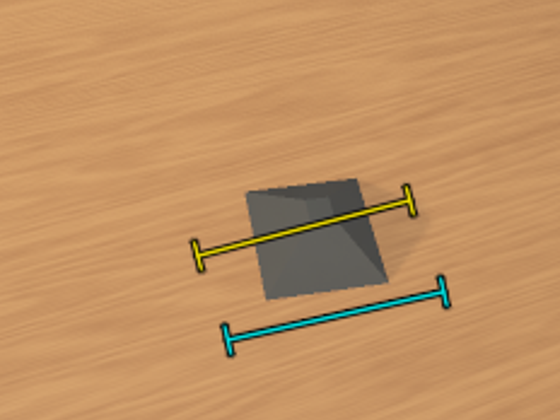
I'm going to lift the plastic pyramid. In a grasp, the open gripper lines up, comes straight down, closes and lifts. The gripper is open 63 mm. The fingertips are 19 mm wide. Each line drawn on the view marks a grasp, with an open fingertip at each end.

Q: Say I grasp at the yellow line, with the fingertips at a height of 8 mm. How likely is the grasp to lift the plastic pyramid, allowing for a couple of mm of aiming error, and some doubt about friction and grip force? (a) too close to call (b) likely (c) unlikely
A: c
